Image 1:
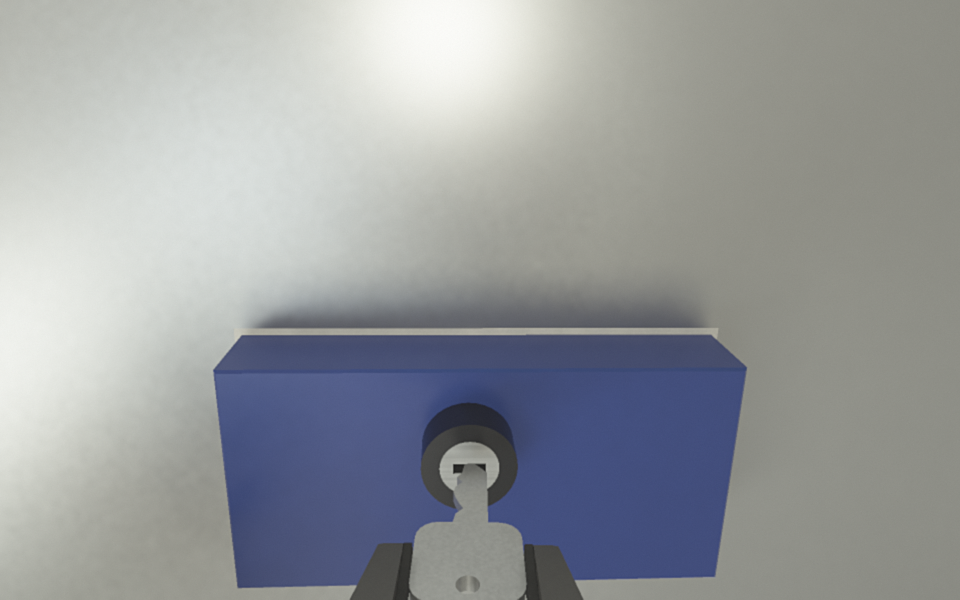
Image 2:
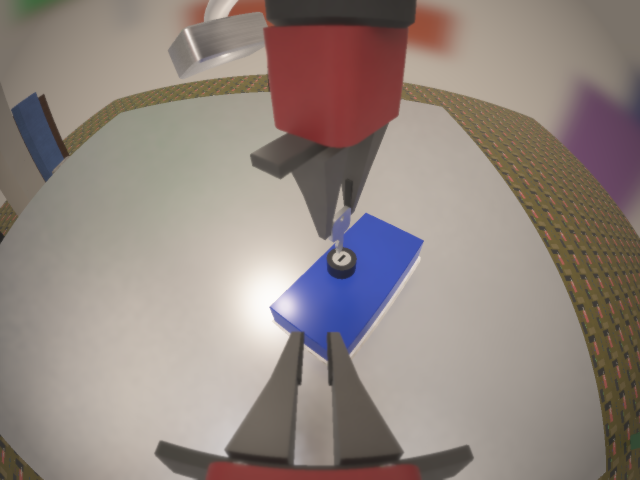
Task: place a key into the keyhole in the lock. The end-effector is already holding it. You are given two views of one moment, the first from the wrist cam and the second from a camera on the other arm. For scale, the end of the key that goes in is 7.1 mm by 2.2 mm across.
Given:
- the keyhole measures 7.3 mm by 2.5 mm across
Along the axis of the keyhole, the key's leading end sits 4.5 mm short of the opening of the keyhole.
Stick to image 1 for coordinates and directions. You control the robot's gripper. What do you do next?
Tilt the key's tail end 3 deg right and 3 deg to the near side, pivoting on its leading end. Shift the key 2.8 mm to the far side. Then push it straight in.

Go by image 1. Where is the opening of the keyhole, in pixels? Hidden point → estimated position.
(469, 468)

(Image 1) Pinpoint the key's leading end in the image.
(469, 468)

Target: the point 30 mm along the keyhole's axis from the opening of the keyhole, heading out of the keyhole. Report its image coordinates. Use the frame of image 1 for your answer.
(476, 561)

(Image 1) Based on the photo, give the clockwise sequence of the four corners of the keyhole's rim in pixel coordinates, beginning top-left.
(452, 463), (486, 463), (485, 473), (452, 473)

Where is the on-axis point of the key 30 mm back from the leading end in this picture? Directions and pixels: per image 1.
(468, 572)

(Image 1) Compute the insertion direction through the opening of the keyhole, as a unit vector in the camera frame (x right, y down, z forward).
[-0.05, -0.30, 0.95]

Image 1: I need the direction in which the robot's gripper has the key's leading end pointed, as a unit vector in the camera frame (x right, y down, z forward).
[0.00, -0.35, 0.94]

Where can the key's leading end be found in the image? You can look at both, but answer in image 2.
(338, 252)

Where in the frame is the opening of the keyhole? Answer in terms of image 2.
(341, 258)

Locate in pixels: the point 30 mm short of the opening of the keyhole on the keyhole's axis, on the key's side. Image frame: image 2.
(343, 227)

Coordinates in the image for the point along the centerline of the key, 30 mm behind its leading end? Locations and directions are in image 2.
(339, 222)

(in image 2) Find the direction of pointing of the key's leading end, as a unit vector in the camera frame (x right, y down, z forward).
[0.03, 0.64, 0.77]

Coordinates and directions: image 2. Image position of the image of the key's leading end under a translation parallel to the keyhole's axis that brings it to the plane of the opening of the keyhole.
(338, 256)

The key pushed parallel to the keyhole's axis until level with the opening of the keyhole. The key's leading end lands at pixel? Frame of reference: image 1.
(468, 457)
